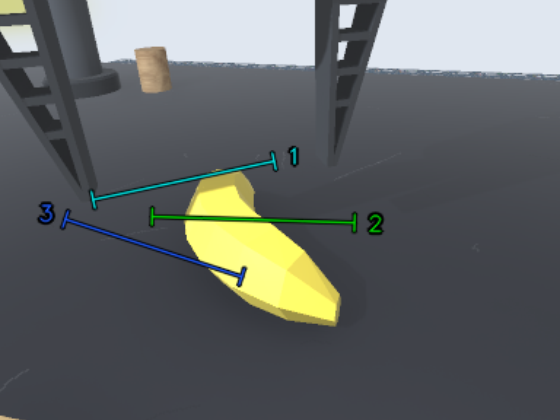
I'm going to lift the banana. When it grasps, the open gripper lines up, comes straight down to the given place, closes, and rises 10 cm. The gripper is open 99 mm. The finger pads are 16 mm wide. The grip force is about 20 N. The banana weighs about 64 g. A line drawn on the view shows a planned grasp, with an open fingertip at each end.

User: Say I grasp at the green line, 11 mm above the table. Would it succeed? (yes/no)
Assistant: yes
